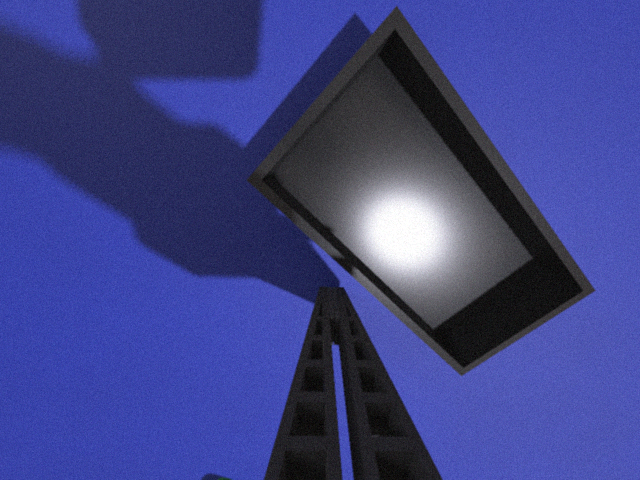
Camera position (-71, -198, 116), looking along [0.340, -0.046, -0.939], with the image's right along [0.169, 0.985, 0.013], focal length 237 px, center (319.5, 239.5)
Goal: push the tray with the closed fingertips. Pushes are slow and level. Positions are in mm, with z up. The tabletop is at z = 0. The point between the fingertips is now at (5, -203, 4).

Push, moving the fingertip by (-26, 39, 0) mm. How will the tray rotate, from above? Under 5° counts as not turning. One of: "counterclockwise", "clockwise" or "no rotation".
no rotation
